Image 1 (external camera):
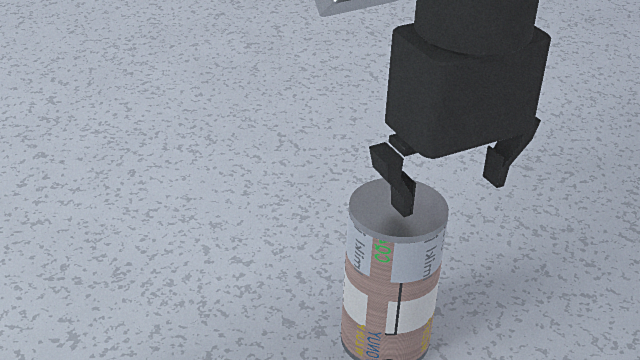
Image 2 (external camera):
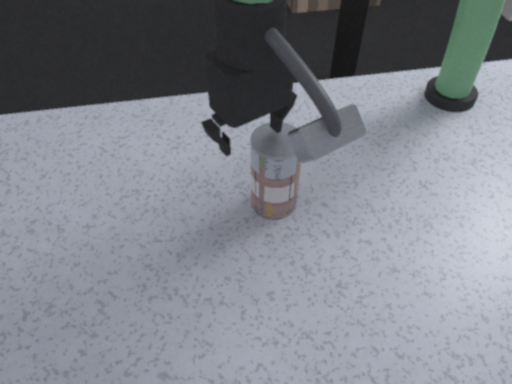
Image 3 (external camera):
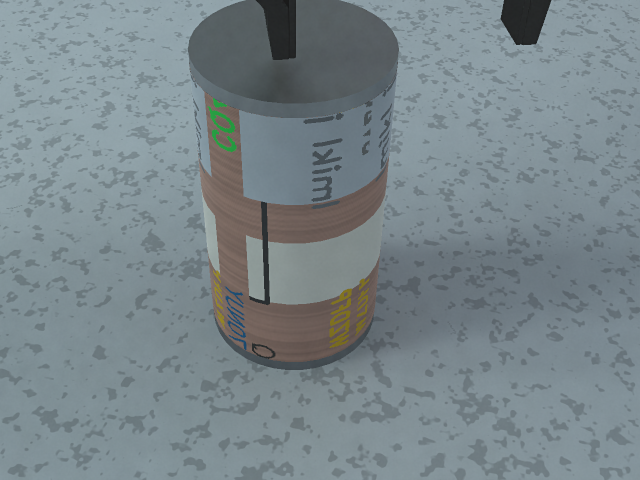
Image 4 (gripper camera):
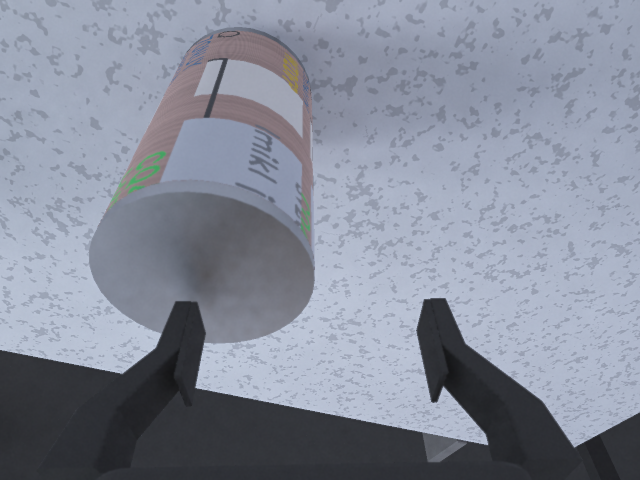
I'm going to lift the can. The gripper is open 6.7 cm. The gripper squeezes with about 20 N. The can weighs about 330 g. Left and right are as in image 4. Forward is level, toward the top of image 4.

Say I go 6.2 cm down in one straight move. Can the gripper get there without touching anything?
No
